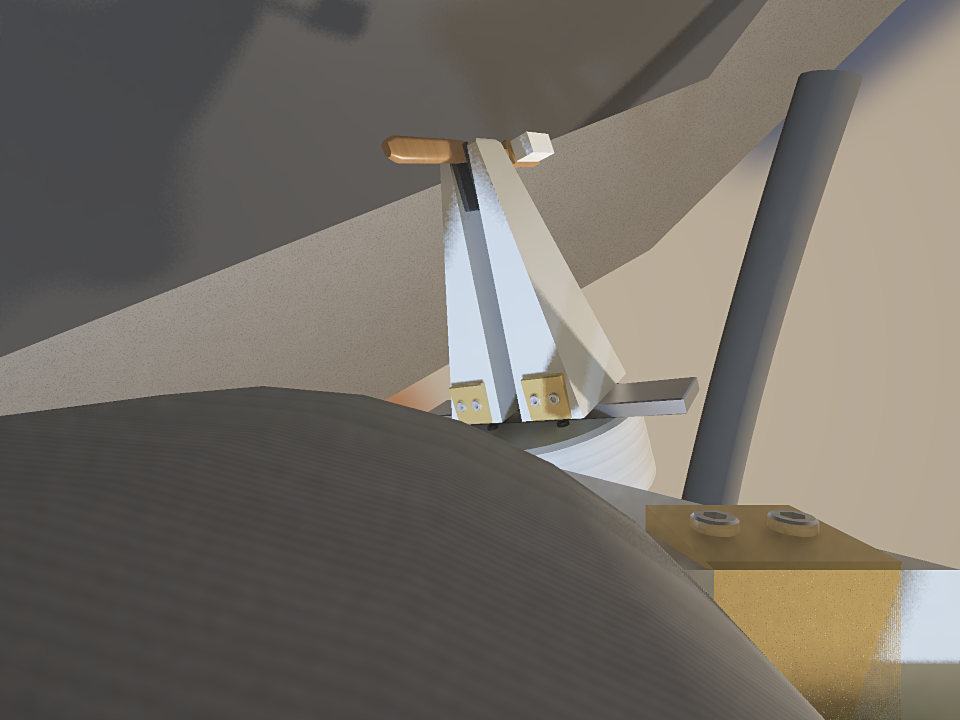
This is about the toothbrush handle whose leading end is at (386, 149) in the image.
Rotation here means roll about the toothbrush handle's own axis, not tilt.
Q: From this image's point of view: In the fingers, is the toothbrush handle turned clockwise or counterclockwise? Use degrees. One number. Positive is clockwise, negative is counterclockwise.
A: -5
